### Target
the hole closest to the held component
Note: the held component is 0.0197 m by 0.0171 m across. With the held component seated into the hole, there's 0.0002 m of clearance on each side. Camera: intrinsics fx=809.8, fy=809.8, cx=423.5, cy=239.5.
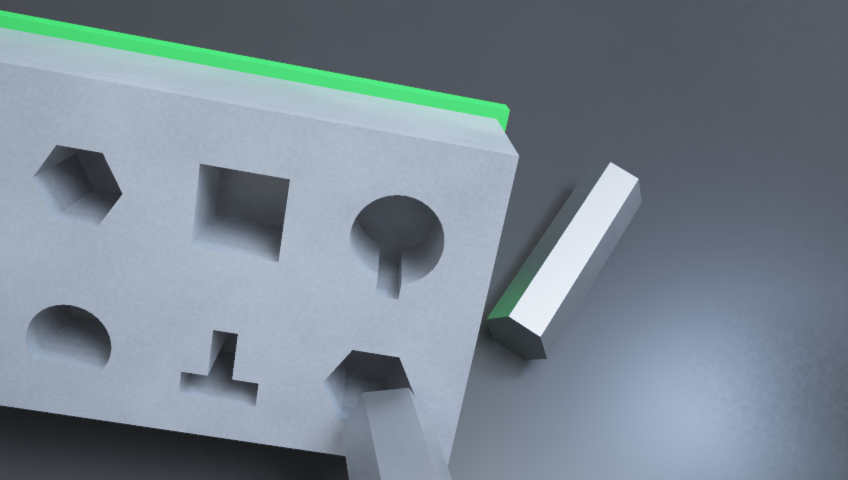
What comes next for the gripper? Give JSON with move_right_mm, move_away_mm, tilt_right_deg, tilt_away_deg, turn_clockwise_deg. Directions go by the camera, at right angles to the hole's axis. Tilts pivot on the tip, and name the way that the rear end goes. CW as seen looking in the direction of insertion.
{"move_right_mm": -4.3, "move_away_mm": -7.4, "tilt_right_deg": -9, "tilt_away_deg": -1, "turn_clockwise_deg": 11}
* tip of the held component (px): [386, 424]
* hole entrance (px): [369, 389]
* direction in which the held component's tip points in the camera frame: [-0.18, -0.35, 0.92]
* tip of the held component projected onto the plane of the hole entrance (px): [387, 420]
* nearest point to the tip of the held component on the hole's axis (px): [368, 393]
